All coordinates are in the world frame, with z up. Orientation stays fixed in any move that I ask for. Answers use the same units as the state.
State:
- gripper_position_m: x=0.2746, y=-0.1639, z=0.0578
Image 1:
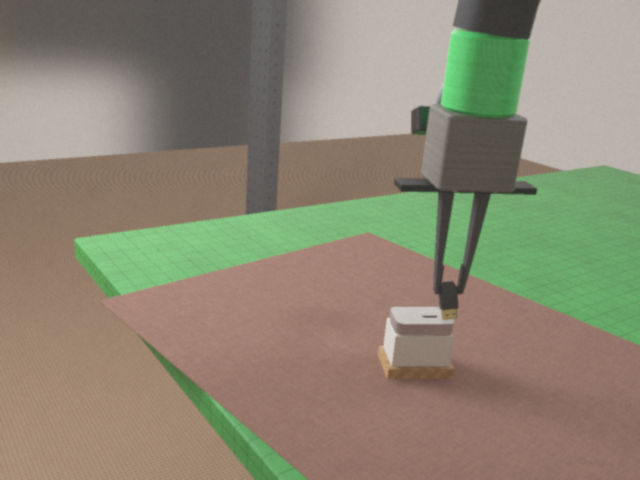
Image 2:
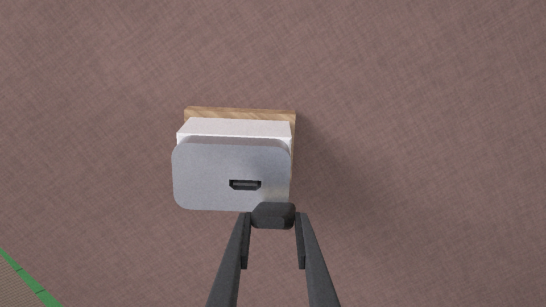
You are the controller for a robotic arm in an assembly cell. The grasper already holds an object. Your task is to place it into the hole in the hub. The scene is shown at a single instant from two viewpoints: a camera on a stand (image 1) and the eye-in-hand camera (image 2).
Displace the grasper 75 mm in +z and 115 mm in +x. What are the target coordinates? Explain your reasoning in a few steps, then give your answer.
Now at x=0.2746, y=-0.1639, z=0.0578
Move by x=0.1150, y=0.0000, z=0.0750
x: 0.2746 + 0.1150 = 0.3896
y: -0.1639 + 0.0000 = -0.1639
z: 0.0578 + 0.0750 = 0.1328
Answer: x=0.3896, y=-0.1639, z=0.1328
